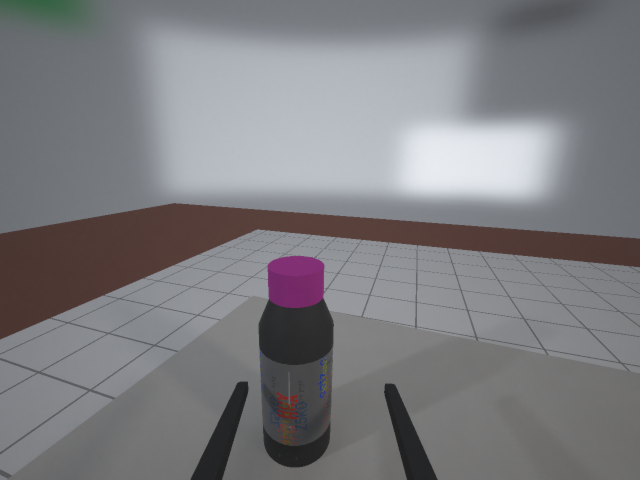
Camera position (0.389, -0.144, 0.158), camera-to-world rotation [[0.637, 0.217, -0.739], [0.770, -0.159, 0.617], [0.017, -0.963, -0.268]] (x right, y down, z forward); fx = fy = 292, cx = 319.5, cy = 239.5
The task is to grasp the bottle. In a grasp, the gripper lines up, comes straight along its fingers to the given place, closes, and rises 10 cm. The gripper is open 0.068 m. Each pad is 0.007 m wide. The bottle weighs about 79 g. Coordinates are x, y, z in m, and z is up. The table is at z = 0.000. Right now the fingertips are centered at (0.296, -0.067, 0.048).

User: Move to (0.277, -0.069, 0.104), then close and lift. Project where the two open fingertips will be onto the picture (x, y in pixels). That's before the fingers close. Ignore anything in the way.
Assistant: (222, 270) and (360, 272)

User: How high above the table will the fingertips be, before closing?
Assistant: 0.104 m

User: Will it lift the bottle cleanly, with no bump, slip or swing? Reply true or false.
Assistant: true

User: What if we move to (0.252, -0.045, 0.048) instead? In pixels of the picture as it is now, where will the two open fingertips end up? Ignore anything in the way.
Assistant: (248, 331) and (352, 332)

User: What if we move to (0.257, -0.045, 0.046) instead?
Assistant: (252, 337) and (358, 339)

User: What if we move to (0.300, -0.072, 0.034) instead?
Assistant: (244, 417) and (382, 419)

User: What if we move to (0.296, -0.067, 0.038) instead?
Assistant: (249, 401) and (383, 403)
